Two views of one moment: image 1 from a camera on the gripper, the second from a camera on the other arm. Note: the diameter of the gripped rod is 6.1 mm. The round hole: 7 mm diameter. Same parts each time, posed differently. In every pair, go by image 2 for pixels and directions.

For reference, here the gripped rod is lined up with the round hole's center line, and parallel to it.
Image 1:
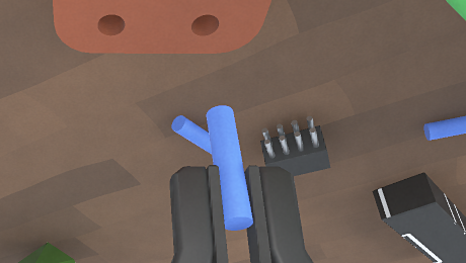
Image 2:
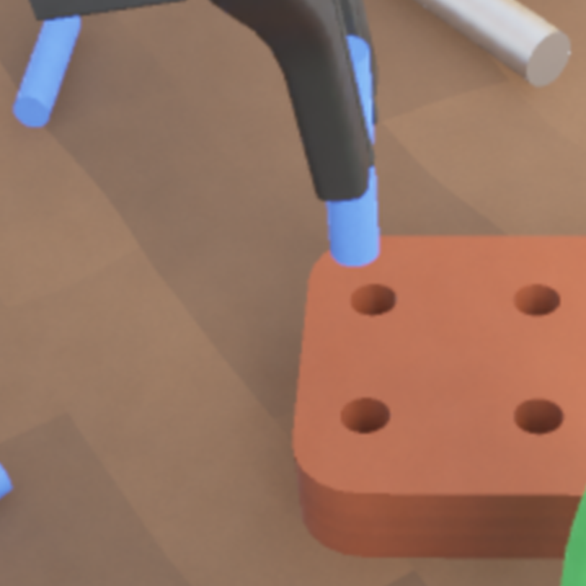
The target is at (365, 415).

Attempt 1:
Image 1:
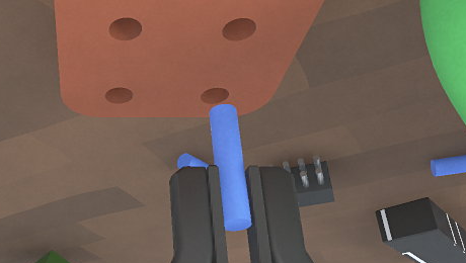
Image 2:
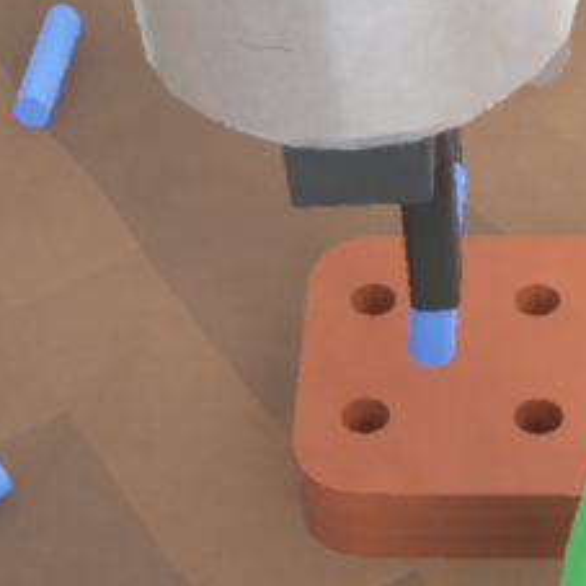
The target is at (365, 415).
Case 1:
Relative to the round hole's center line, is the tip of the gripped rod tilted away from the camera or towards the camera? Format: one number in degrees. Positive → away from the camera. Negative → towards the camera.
-1.2

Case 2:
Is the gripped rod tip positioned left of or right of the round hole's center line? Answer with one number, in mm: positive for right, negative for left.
9

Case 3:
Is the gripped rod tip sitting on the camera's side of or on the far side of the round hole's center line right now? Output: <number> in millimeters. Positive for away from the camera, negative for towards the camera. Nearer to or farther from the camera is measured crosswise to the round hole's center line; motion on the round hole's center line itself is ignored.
1
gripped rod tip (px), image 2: (430, 350)
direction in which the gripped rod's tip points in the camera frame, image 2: [-0.03, 0.62, 0.79]

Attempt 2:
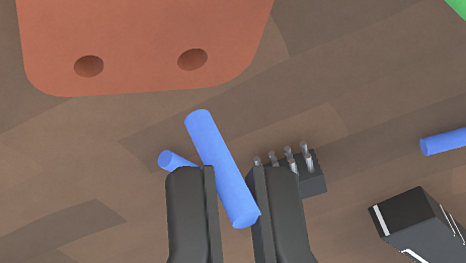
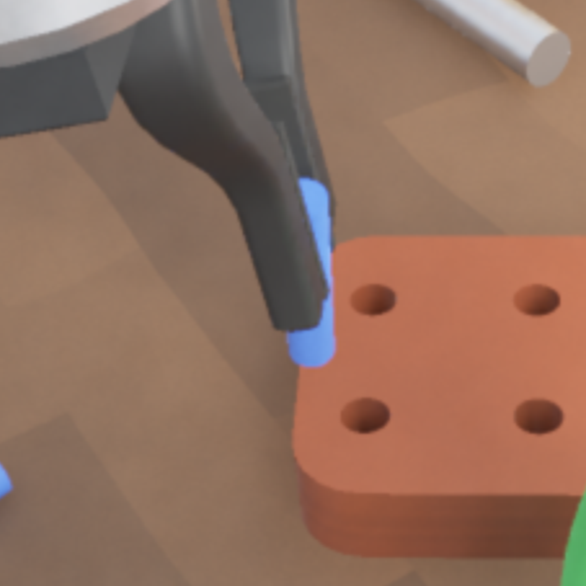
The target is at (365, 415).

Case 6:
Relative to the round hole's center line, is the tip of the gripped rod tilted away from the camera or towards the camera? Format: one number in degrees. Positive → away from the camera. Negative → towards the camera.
8.9

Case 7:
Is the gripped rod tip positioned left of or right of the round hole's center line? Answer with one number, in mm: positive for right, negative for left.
-7

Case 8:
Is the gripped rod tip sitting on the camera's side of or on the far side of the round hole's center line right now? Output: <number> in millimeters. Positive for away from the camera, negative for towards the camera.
1
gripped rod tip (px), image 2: (311, 348)
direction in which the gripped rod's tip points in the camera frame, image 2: [-0.01, 0.47, 0.88]

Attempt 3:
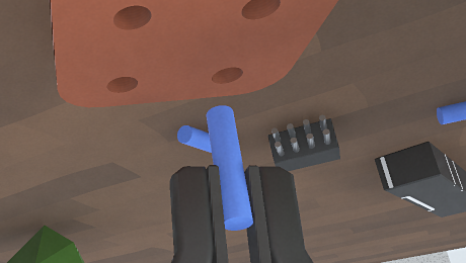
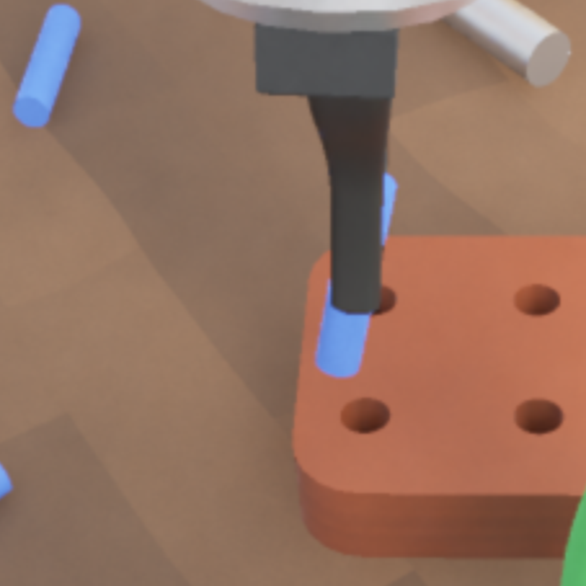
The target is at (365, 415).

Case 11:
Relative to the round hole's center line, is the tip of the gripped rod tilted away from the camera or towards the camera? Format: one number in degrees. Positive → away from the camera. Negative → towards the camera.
-5.0

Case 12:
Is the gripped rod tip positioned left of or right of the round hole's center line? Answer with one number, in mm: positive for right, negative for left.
-3

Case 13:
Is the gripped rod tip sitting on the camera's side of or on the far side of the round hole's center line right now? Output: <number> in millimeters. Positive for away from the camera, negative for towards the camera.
3
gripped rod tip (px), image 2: (337, 362)
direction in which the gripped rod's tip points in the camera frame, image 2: [-0.18, 0.67, 0.72]

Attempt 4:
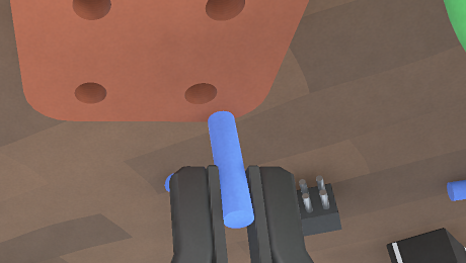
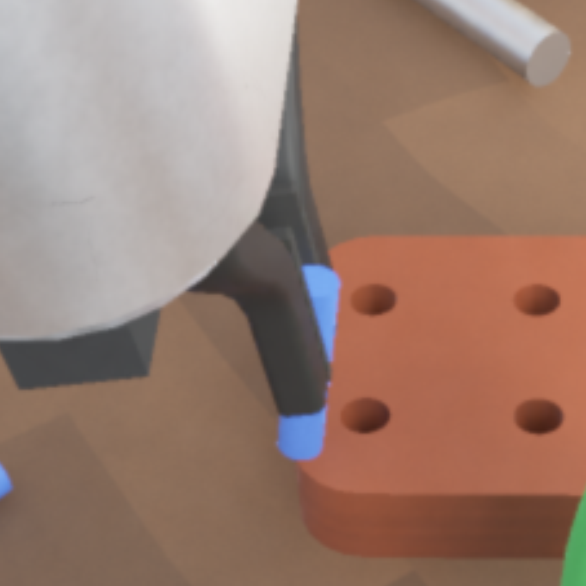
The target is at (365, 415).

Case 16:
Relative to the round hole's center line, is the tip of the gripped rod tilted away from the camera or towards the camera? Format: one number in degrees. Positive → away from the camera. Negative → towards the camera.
-0.6

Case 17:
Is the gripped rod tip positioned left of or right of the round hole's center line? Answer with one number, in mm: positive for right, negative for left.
-9

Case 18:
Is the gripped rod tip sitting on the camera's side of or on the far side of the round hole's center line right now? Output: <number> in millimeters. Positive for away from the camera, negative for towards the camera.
-5
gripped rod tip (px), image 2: (300, 444)
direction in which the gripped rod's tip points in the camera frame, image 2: [-0.11, 0.62, 0.78]

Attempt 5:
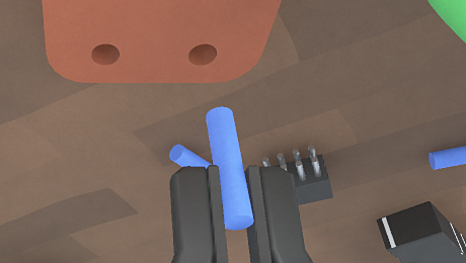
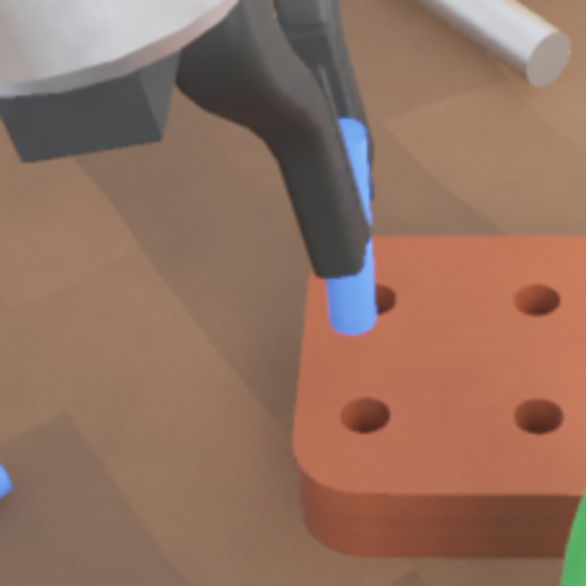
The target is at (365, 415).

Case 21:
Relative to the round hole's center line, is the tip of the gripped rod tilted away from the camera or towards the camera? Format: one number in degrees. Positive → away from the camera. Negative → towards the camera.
0.0

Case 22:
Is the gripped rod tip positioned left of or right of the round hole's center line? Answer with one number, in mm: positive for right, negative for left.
-1

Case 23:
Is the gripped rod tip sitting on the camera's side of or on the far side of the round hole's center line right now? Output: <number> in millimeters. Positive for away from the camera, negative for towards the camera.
-2
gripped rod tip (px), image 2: (352, 318)
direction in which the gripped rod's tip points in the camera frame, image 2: [0.03, 0.60, 0.80]
